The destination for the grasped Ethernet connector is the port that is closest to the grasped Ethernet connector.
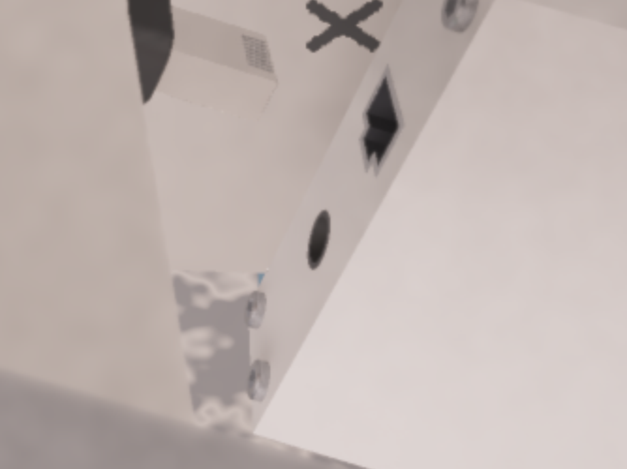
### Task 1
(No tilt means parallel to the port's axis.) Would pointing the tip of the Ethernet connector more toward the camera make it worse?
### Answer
No
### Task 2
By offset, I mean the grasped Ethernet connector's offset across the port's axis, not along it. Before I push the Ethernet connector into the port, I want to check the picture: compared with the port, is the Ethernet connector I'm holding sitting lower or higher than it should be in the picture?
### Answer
higher
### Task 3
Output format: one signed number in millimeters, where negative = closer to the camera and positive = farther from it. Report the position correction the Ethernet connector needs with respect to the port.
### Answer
5.8
